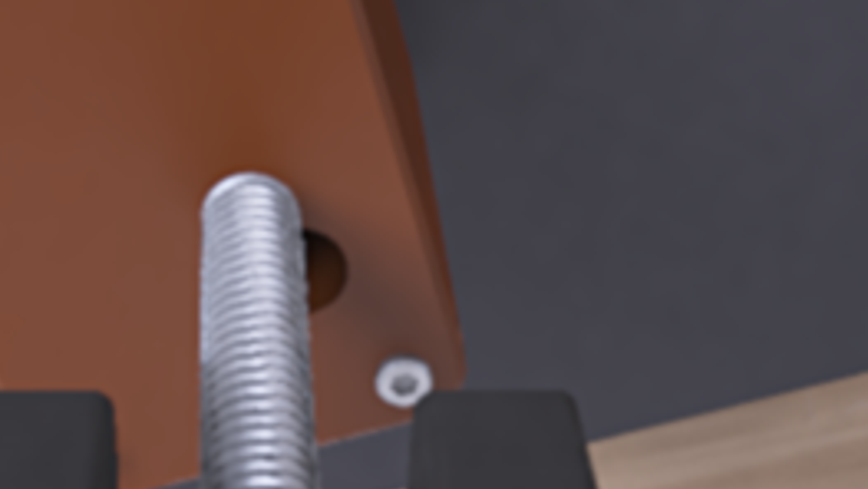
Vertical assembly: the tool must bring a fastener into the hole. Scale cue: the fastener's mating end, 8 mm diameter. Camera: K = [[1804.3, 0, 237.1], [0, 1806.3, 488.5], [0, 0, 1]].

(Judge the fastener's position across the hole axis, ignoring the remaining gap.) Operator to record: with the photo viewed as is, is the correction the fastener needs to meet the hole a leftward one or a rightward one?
Rightward
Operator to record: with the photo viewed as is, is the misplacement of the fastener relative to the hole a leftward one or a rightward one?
Leftward
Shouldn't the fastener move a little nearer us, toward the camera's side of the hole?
No
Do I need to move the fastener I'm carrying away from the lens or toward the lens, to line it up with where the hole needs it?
I need to move it away from the lens.
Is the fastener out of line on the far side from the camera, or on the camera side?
On the camera side, 5.7 mm.
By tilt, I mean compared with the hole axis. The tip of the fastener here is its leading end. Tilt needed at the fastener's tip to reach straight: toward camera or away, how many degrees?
Away, 2.4°
